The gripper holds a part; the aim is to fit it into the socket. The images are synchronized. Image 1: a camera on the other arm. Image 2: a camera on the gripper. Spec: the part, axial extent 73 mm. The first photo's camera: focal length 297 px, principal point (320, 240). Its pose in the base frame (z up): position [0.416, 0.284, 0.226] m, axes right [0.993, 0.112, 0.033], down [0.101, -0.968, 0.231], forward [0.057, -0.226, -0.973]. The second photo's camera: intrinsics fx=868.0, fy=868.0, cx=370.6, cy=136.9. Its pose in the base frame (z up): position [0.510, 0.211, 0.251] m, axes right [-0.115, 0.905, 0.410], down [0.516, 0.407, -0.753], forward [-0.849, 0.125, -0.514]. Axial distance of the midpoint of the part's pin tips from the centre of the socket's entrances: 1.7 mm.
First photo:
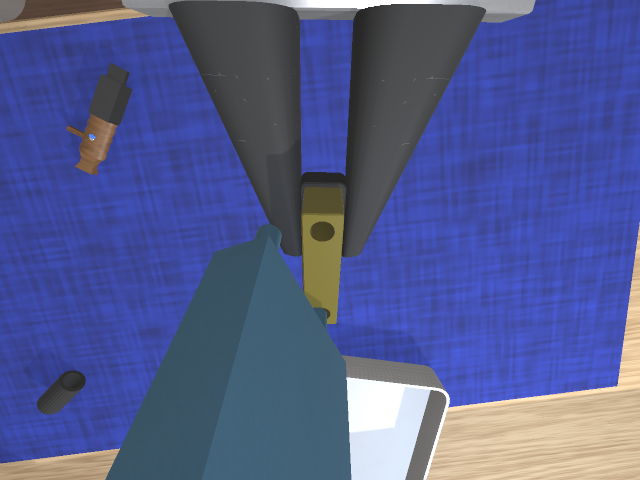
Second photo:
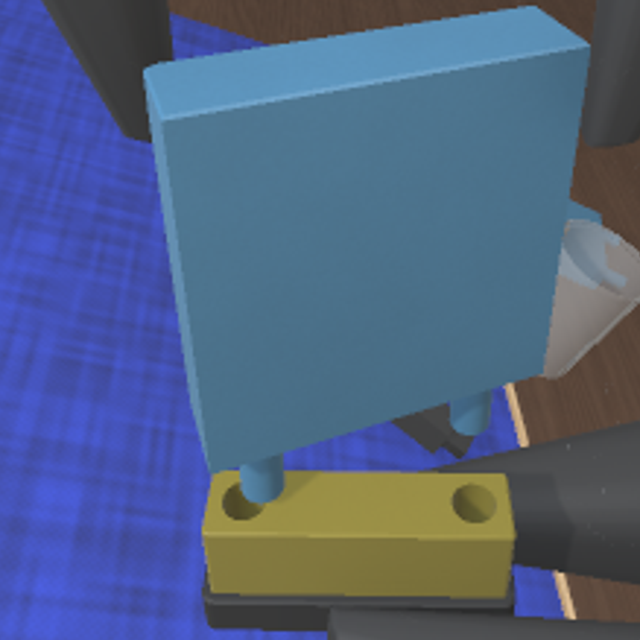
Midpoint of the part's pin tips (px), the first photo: (296, 277)
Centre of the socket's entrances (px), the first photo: (321, 277)
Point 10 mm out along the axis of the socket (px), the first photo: (320, 301)
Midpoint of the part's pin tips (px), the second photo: (370, 453)
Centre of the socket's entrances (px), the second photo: (359, 501)
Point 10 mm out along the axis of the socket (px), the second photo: (358, 460)
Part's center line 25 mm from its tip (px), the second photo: (370, 341)
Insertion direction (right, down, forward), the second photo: [0.00, 0.85, 0.52]
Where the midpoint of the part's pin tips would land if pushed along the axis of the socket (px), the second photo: (370, 459)
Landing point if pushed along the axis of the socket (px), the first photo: (296, 273)
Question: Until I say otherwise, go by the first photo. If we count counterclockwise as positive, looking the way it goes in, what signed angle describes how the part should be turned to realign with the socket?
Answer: -22°
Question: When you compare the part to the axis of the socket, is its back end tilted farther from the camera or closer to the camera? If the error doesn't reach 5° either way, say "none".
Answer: none
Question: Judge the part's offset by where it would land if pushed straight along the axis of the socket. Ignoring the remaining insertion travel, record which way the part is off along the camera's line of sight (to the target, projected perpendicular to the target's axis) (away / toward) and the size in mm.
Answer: Toward, 1 mm
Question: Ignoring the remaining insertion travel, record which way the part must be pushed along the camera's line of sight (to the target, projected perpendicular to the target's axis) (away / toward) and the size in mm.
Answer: Away, 1 mm
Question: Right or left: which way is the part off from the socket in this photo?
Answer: It's off to the left.
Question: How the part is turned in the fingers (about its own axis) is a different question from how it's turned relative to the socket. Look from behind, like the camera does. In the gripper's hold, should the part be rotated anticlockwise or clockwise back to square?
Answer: It should be rotated clockwise by 22 degrees.
